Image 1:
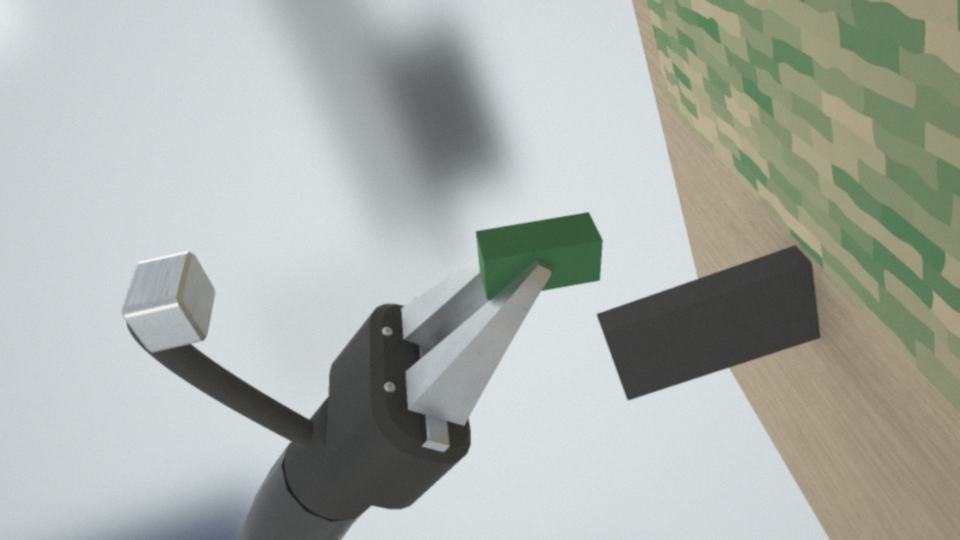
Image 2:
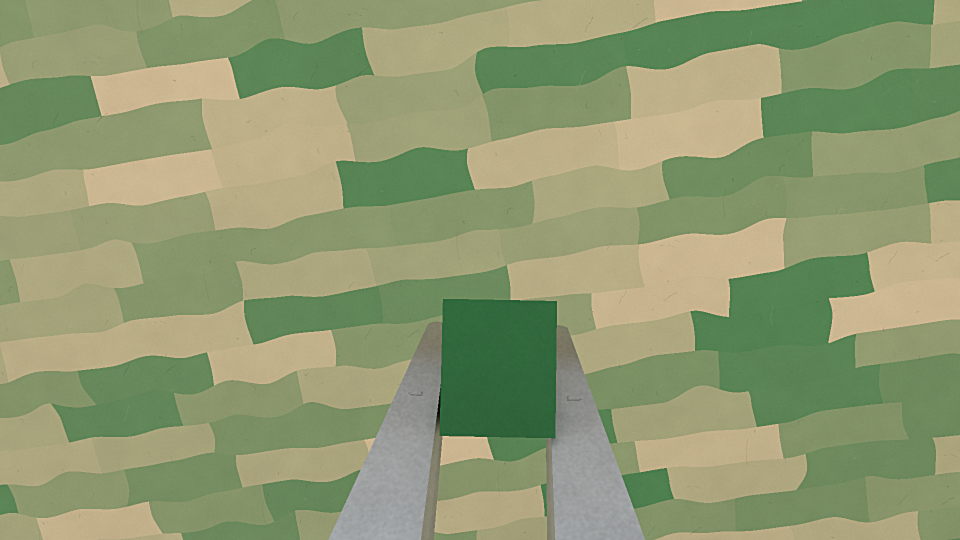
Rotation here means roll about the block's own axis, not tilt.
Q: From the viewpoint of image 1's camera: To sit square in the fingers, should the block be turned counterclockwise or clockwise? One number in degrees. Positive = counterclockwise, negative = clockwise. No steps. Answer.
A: -2
